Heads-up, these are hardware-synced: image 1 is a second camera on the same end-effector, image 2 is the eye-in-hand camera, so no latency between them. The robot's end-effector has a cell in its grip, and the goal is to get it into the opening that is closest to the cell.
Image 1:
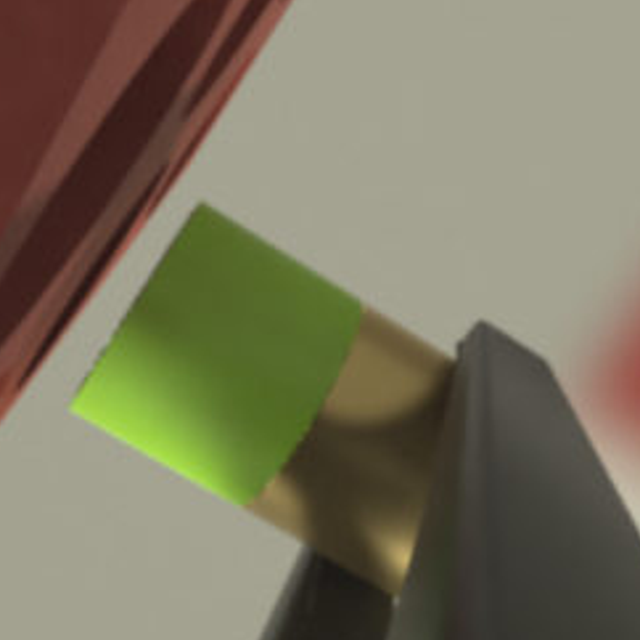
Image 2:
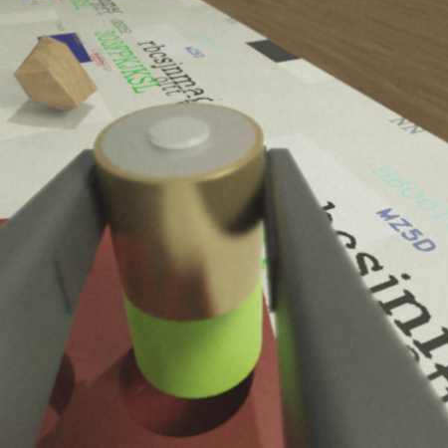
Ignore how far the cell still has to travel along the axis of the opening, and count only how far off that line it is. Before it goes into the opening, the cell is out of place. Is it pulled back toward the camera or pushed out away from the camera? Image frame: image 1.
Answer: Pushed out
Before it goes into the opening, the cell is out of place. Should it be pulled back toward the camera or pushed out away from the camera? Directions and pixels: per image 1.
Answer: Pulled back
